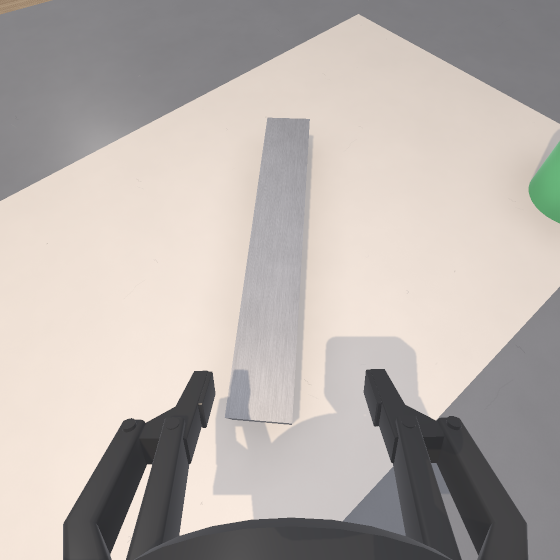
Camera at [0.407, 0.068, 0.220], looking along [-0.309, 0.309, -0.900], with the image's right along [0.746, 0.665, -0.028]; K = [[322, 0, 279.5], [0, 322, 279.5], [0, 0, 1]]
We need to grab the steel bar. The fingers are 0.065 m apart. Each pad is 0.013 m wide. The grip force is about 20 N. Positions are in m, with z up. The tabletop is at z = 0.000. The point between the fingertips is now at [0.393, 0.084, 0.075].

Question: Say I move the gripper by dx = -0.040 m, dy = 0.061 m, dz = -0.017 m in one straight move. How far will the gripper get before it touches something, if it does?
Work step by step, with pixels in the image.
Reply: Path of the gripper's tip: [288, 381] to [305, 256]
Height above the table: 0.075 m to 0.058 m
Nothing is in the way.
Answer: All the way
